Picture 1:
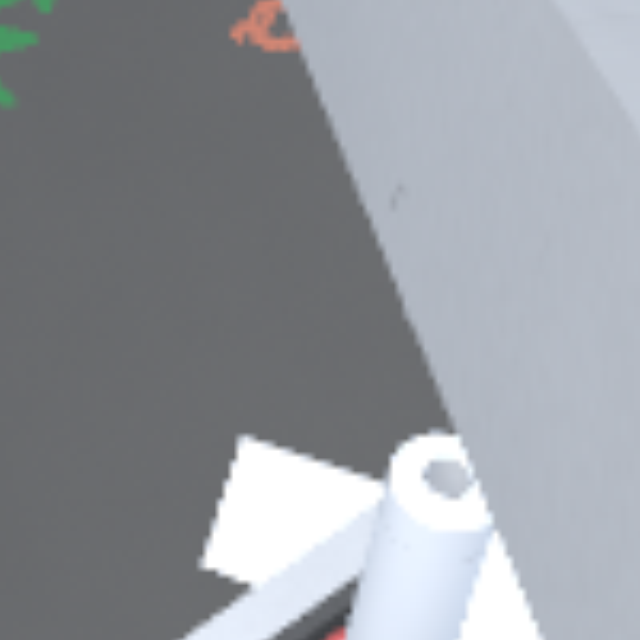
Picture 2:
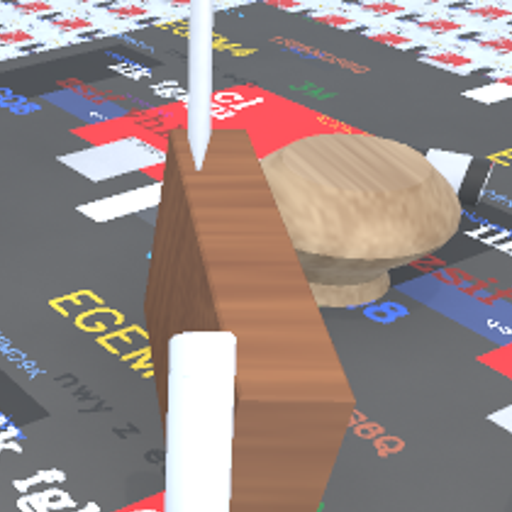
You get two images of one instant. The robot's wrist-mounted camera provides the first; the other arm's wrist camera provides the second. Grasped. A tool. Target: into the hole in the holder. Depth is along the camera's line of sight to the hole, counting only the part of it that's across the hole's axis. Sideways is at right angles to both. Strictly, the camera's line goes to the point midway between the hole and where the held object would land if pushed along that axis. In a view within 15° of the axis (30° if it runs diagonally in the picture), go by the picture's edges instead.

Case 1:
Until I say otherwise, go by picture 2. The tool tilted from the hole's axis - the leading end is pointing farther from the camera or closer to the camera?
farther
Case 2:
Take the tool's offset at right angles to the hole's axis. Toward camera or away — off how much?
4.4 mm toward the camera.
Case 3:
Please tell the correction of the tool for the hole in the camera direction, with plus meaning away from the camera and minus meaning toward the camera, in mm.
+4.4 mm
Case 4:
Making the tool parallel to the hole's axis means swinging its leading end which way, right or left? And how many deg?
1 degree left
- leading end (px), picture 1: (411, 319)
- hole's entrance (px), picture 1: (447, 477)
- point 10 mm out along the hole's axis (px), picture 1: (479, 370)
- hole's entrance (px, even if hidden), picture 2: (202, 335)
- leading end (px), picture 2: (198, 170)
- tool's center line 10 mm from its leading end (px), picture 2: (200, 56)
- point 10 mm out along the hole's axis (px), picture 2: (206, 232)
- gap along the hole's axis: 14.8 mm
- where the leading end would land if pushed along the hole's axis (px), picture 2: (193, 329)
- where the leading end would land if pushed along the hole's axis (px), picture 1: (369, 481)
